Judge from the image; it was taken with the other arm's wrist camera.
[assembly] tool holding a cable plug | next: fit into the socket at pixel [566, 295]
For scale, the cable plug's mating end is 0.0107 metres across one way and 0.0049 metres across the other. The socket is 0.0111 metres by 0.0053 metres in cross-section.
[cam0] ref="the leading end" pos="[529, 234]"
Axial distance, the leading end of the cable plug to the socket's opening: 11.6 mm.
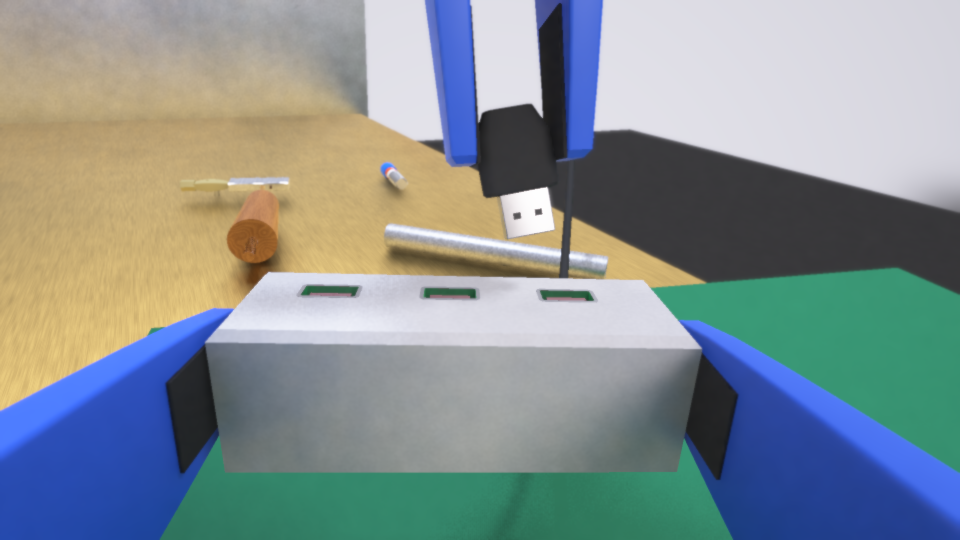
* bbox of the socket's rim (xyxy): [539, 290, 594, 301]
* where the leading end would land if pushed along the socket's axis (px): [525, 284]

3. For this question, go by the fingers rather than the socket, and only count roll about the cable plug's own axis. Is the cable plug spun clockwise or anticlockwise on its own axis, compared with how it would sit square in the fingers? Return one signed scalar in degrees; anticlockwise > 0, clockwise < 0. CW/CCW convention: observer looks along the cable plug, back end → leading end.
-1

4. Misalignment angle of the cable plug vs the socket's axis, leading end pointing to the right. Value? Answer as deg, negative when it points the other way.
15

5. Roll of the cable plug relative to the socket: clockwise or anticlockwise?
anticlockwise

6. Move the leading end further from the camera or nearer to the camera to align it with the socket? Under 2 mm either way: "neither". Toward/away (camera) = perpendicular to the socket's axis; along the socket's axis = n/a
nearer

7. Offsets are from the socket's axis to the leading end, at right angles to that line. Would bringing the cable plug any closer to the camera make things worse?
No

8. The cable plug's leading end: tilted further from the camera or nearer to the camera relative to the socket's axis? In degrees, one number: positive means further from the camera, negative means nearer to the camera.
-14

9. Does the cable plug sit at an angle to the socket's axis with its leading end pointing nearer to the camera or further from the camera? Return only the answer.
nearer

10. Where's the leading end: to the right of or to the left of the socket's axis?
left
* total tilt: 21°
